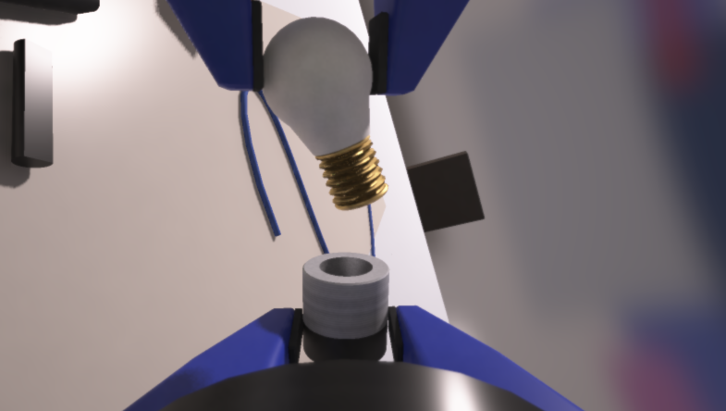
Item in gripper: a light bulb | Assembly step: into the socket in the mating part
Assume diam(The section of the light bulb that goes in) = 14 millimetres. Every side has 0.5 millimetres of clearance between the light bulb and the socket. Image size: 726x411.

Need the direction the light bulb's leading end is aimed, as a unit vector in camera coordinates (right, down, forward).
[0.35, 0.89, 0.29]
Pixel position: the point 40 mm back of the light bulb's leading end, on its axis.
[297, 27]
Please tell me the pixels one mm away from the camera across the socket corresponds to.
1.3
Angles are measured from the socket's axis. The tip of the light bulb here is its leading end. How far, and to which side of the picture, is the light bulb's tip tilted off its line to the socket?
21° to the right
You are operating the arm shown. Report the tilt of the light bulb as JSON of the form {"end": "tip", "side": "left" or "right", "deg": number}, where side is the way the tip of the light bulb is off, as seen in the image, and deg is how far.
{"end": "tip", "side": "right", "deg": 21}
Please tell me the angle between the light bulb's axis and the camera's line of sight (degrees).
72°
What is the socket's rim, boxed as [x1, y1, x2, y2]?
[319, 257, 372, 276]
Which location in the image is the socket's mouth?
[346, 266]
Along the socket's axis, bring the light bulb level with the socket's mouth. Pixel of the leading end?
[360, 283]
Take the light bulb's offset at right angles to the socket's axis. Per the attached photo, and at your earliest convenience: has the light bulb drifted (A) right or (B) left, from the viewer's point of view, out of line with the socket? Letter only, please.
A
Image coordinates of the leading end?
[361, 197]
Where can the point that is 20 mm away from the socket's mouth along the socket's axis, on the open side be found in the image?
[347, 195]
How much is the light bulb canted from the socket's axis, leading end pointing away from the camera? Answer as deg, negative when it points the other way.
8
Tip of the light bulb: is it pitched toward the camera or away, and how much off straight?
Away, 8°
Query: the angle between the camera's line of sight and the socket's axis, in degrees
69°
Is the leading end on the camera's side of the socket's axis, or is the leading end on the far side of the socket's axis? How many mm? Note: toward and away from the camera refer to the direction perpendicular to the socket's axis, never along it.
Camera's side, 11 mm
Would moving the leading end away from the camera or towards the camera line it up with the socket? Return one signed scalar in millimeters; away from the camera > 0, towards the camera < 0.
11
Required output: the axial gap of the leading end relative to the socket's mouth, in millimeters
22 mm
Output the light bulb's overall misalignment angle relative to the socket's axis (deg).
22°
